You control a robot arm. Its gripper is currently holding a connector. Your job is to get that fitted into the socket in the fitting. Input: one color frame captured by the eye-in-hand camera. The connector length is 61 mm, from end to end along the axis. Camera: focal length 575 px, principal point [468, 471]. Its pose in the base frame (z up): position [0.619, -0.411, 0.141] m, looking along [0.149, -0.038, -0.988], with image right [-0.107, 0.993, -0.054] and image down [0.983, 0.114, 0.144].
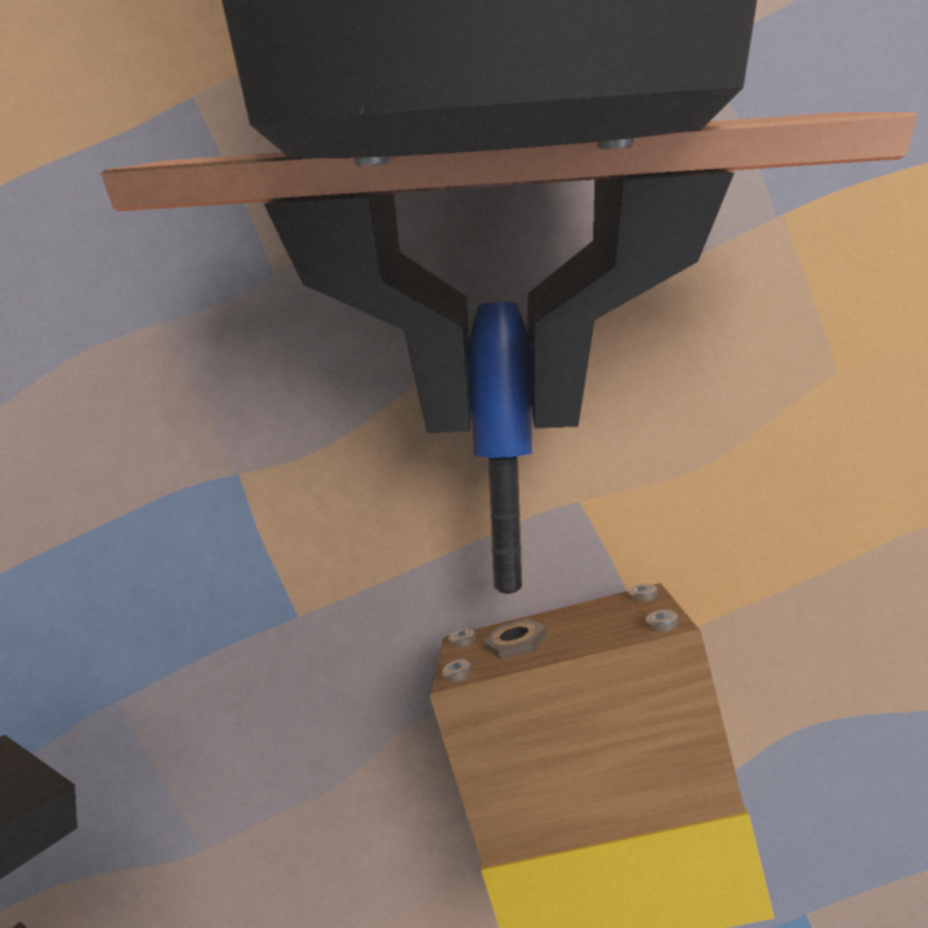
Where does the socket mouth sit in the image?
[513, 633]
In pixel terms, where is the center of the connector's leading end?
[508, 590]
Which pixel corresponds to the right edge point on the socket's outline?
[528, 629]
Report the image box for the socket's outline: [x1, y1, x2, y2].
[499, 626, 528, 641]
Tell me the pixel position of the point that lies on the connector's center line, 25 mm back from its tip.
[503, 477]
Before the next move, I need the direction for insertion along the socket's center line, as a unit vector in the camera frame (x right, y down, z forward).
[0.28, 0.95, 0.12]
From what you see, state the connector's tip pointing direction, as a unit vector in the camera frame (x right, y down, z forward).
[0.04, 0.99, 0.14]
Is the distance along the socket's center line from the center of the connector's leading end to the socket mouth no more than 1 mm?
no
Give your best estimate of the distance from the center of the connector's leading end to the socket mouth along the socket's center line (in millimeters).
9 mm
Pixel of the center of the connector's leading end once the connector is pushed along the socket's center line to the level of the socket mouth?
[518, 626]
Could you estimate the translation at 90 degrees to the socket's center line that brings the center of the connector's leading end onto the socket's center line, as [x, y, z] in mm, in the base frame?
[0.4, -1.0, 3.1]
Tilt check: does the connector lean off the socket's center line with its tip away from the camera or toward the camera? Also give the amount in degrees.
away, 1°
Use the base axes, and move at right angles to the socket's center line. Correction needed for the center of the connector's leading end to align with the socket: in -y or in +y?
-y
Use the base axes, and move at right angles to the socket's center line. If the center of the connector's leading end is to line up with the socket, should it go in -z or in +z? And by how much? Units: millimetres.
+z, 3 mm
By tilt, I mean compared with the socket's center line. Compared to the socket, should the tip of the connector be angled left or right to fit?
Right.
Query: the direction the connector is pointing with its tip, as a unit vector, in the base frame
[0.99, 0.15, 0.01]
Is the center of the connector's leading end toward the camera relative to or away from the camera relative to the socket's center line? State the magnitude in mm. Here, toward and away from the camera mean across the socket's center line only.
away, 3 mm
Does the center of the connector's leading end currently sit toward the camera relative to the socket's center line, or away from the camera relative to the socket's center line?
away
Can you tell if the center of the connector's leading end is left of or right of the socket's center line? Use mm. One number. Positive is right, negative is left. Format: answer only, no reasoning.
1
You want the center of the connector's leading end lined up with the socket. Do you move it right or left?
left
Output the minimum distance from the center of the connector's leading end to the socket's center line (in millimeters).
3 mm
